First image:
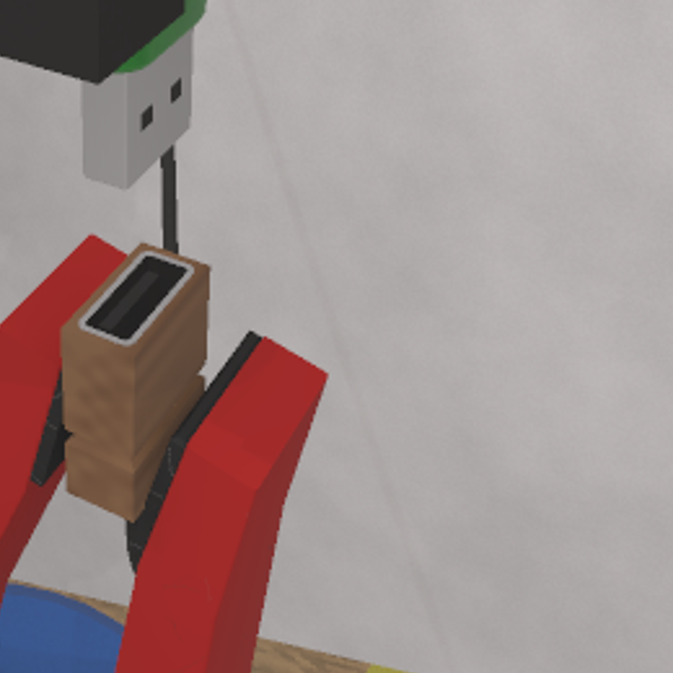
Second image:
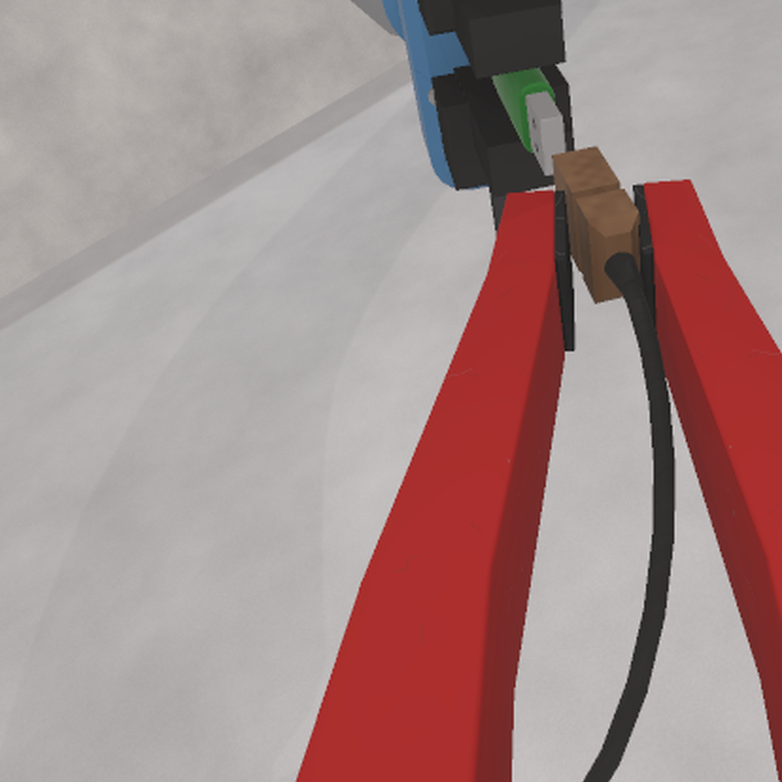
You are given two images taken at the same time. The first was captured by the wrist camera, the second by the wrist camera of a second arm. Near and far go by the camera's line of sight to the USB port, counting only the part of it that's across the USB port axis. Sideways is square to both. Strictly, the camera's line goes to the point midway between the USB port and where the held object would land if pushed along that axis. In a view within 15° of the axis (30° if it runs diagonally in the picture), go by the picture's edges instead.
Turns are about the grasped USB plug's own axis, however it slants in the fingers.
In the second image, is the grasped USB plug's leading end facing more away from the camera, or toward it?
toward
